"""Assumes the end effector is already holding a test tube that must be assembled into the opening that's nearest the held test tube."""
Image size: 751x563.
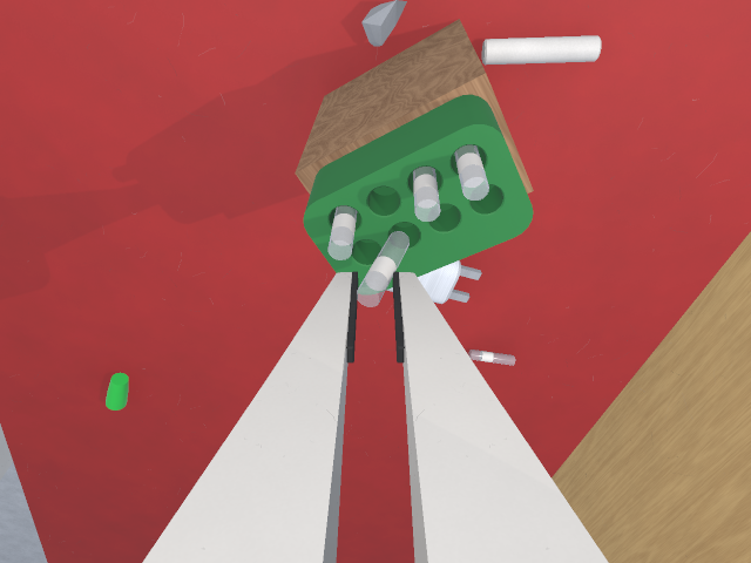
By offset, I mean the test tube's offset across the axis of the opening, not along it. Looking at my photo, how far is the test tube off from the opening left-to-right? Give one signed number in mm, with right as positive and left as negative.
-1.8 mm

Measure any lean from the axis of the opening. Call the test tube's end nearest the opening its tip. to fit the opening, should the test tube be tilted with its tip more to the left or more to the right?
left

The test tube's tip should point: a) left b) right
a

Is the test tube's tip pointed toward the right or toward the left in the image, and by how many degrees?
Toward the right, 17°
